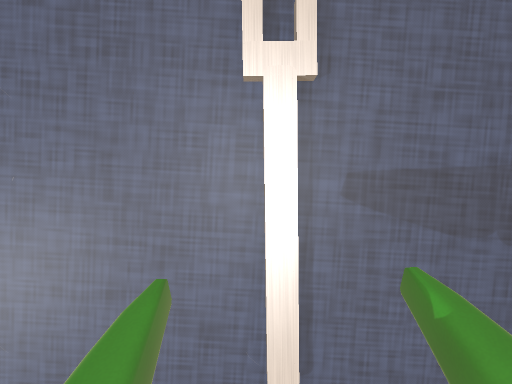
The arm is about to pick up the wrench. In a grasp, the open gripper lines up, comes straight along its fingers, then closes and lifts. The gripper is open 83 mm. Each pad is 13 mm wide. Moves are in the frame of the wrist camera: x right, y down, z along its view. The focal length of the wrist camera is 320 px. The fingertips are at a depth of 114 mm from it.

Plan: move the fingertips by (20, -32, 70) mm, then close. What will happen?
The fingers miss it, and close on air.

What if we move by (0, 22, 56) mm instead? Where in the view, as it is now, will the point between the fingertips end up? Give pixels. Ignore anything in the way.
(275, 295)

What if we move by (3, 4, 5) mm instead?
(291, 291)

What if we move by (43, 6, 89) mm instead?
(341, 254)

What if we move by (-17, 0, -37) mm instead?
(230, 328)
